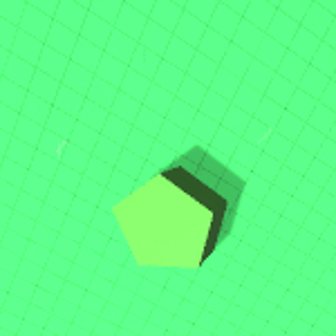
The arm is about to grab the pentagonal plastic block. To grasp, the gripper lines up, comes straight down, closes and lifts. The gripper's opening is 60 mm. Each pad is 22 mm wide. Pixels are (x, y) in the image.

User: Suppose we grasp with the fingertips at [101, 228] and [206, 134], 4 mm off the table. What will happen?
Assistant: It's held firmly, and lifts cleanly.
